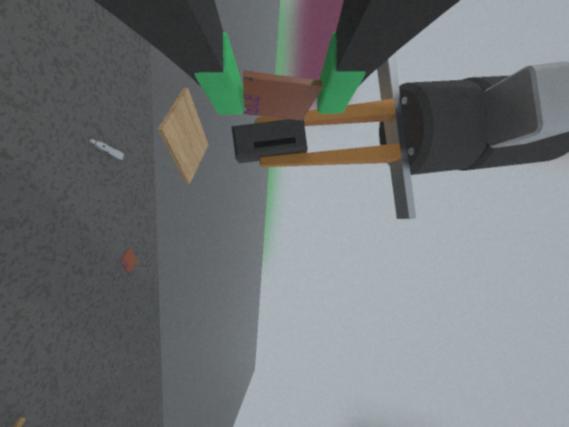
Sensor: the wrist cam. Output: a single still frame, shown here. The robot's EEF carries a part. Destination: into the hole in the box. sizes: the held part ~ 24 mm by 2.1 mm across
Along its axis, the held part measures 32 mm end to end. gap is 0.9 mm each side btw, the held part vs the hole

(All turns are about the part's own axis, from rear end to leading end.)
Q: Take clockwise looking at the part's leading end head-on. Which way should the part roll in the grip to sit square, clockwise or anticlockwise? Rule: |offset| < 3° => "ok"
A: clockwise
